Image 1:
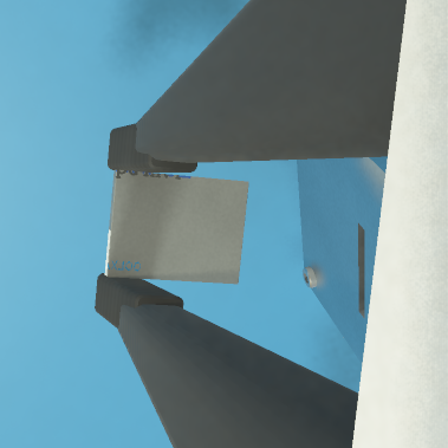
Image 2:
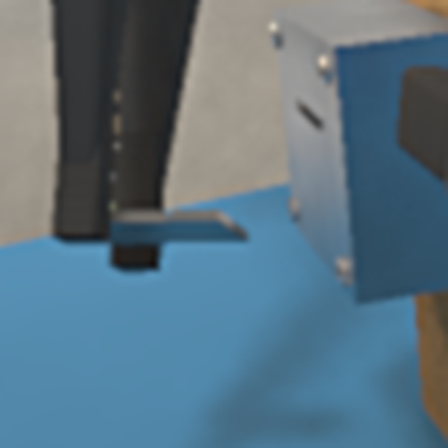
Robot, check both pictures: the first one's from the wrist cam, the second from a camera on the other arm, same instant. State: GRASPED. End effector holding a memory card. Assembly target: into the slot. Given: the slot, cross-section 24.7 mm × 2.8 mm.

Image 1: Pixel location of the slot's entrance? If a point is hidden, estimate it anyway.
(361, 273)

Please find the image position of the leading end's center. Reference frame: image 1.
(242, 232)

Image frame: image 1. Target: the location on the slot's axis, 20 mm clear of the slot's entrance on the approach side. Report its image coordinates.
(268, 299)

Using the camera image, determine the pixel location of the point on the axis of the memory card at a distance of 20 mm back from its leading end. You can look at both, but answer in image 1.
(161, 226)

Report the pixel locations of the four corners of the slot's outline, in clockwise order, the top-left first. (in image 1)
(358, 222), (364, 230), (364, 319), (358, 311)

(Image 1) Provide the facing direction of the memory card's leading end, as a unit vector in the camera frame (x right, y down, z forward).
[0.98, 0.06, 0.21]

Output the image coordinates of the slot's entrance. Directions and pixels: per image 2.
(309, 115)

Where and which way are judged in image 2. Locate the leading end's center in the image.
(234, 225)

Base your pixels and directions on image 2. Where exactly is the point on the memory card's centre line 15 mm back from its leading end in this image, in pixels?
(166, 227)

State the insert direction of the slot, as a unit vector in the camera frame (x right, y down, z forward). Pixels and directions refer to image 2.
[0.97, -0.12, 0.23]

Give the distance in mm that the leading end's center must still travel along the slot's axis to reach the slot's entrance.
18 mm

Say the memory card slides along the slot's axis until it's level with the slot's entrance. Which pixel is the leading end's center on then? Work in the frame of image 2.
(317, 212)

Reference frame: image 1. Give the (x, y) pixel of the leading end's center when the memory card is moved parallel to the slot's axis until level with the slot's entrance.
(317, 211)

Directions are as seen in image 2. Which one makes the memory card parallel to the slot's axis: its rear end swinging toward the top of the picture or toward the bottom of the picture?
down

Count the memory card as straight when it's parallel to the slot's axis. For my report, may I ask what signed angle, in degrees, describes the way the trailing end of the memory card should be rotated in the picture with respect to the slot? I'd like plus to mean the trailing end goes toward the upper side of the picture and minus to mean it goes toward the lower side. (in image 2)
-6°

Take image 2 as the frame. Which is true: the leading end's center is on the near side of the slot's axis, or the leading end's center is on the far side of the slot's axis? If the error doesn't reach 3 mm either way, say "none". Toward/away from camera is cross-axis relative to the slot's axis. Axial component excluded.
far side

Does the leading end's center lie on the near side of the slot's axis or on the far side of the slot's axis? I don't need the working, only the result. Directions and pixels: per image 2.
far side

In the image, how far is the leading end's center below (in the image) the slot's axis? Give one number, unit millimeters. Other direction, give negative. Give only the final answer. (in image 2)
21

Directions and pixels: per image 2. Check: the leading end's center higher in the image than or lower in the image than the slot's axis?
lower

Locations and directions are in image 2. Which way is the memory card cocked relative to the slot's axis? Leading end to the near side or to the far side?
near side

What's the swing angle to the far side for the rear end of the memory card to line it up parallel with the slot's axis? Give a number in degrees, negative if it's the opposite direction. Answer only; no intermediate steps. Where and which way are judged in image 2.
-24

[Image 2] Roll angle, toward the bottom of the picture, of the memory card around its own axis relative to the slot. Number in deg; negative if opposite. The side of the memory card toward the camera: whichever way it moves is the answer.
-29
